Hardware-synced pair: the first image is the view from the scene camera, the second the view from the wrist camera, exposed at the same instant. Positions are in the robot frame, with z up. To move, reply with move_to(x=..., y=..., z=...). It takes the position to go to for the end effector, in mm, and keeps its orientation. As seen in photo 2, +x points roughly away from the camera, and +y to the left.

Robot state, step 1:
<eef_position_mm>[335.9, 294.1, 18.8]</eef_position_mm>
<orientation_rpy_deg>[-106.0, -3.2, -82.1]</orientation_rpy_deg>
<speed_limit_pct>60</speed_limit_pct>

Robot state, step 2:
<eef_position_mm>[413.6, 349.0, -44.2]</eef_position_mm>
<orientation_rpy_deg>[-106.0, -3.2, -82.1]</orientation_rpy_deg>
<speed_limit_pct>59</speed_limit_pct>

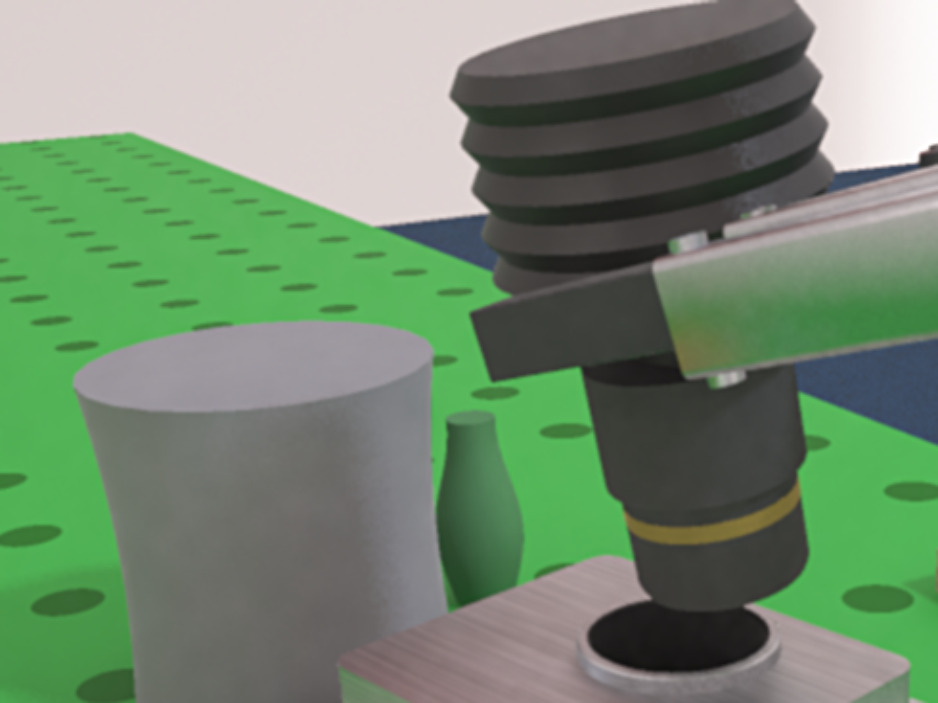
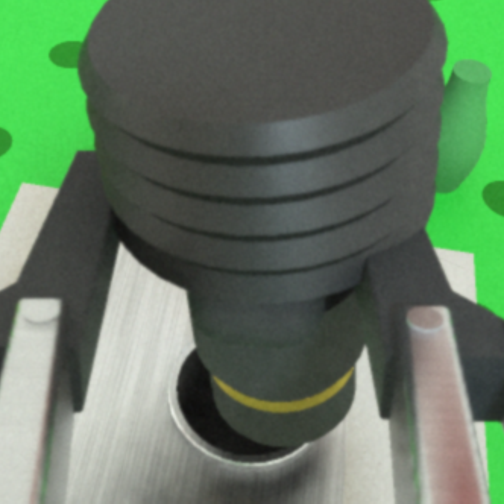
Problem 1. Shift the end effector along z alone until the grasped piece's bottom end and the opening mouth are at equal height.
move_to(x=413.6, y=349.0, z=-54.7)

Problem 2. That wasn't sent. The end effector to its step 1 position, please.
move_to(x=335.9, y=294.1, z=18.8)
